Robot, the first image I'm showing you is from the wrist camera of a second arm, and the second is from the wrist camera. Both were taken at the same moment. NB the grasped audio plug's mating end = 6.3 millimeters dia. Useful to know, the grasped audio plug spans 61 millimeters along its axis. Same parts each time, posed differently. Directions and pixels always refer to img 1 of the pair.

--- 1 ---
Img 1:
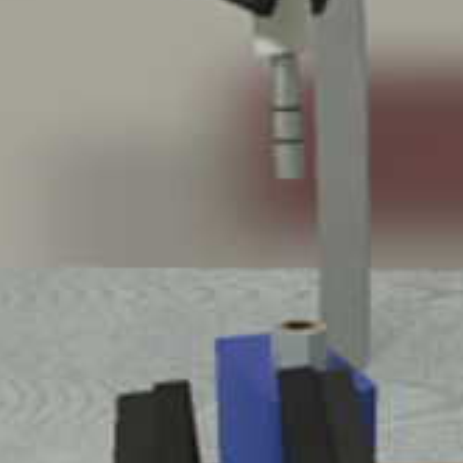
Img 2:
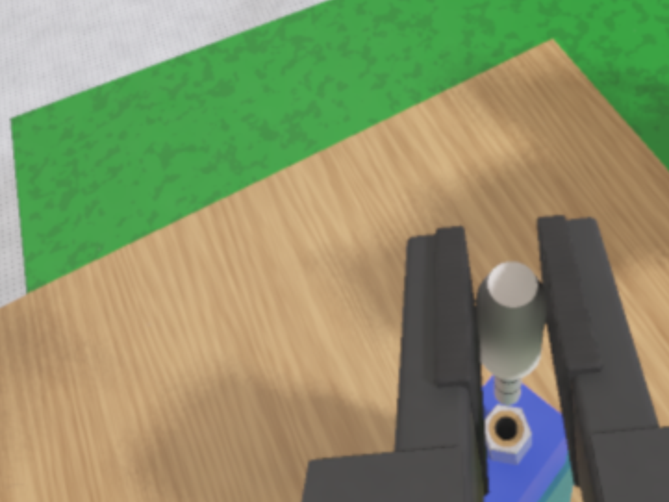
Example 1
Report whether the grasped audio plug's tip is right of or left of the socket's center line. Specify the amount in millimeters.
1 mm left

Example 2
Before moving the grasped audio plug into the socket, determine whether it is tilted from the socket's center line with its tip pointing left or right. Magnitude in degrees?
1° right

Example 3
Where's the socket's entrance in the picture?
(298, 325)

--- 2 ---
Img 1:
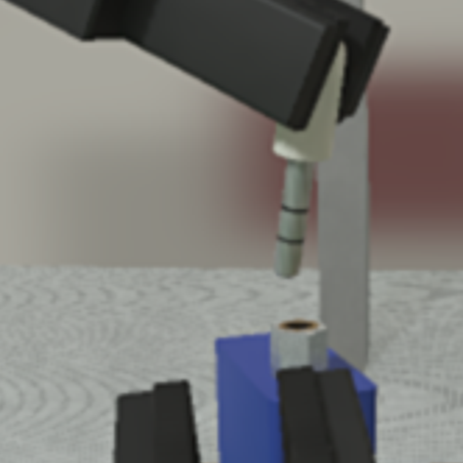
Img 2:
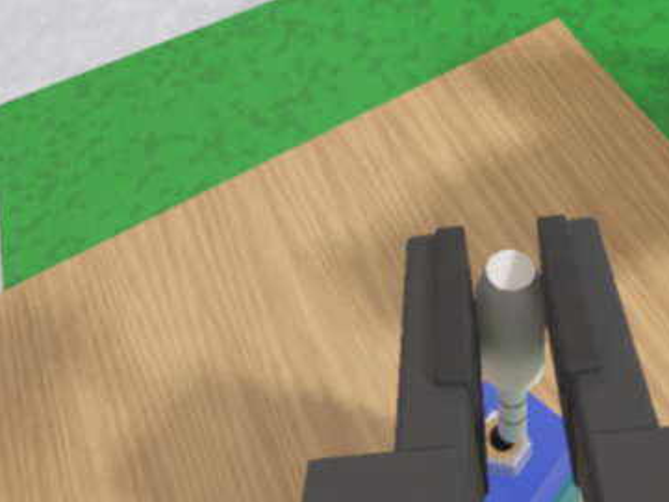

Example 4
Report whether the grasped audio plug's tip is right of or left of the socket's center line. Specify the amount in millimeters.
3 mm left

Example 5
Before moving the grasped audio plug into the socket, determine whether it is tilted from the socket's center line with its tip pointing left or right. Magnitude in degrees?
9° left

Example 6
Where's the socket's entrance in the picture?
(298, 325)
